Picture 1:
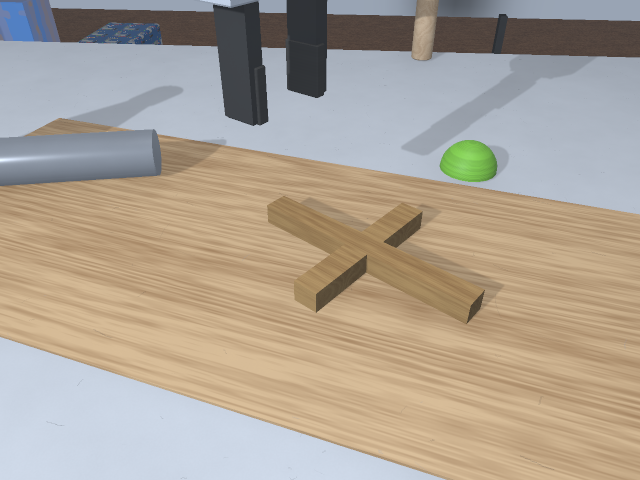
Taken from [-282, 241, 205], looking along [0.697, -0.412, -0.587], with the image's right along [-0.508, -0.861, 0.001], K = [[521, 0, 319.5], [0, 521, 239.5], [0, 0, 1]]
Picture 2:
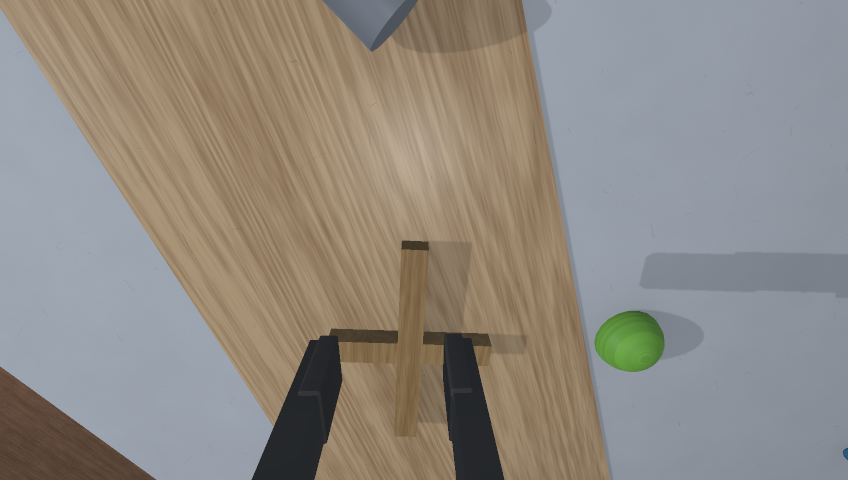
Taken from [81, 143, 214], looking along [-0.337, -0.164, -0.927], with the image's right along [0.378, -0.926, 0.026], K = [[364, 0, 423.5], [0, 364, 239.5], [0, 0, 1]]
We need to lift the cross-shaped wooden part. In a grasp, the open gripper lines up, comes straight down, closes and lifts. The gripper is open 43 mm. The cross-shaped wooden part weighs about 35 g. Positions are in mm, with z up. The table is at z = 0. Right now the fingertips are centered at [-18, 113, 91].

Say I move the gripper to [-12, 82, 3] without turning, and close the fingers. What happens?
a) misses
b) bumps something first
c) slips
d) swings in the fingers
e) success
b

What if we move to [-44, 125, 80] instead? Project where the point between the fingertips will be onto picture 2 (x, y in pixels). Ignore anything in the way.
[349, 378]

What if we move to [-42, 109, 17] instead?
[391, 309]

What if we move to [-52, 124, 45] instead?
[357, 344]

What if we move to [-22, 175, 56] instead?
[272, 278]
